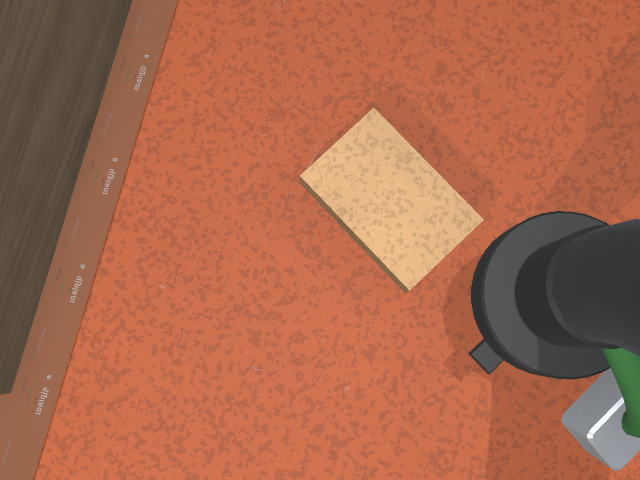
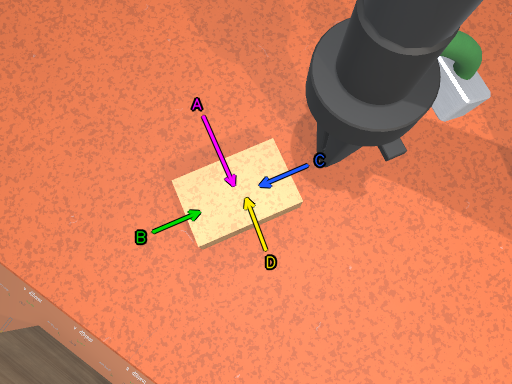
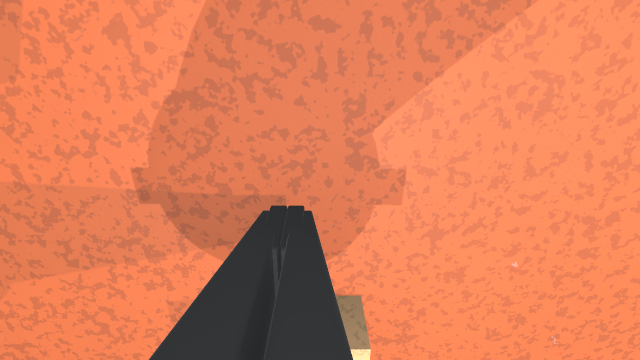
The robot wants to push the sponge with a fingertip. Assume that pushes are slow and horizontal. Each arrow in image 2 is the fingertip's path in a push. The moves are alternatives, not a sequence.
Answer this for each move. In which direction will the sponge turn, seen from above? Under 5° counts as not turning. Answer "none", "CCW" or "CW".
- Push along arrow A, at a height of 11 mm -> none
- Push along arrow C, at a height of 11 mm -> none
